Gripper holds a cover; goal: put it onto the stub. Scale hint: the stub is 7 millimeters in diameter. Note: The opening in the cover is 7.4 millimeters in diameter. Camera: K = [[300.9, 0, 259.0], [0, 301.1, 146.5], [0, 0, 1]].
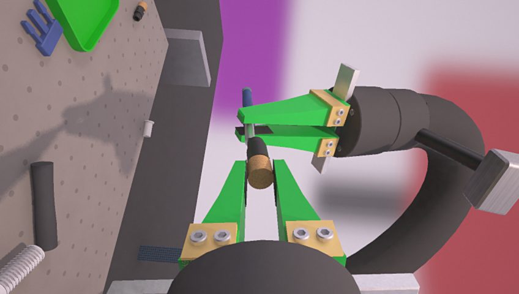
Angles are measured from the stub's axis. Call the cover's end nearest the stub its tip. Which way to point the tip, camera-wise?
Away from the camera.
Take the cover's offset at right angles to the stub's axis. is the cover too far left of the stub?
no
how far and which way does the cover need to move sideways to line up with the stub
4 mm left
